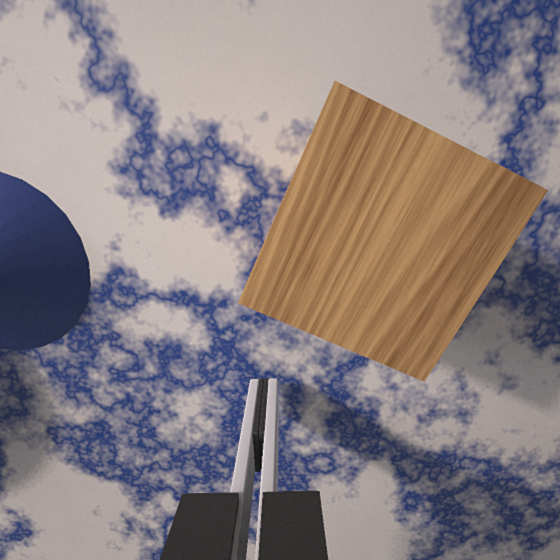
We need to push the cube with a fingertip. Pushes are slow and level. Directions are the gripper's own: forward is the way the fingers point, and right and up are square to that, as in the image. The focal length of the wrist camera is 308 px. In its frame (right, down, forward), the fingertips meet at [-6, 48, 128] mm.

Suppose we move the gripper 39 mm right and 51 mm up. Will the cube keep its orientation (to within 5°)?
No
